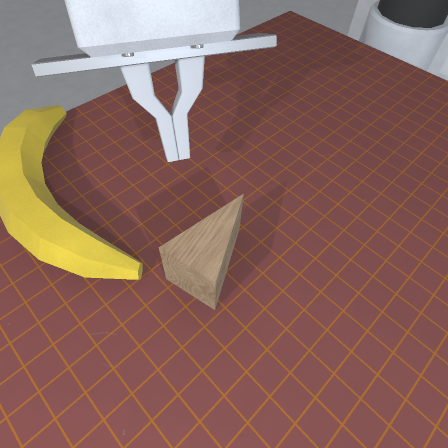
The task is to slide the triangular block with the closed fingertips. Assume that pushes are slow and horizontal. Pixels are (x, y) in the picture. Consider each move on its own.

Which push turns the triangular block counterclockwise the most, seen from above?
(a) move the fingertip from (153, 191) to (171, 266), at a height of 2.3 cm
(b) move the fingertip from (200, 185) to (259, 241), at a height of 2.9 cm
(a)

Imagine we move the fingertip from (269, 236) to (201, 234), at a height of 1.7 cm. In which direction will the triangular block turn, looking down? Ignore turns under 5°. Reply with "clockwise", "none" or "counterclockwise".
counterclockwise
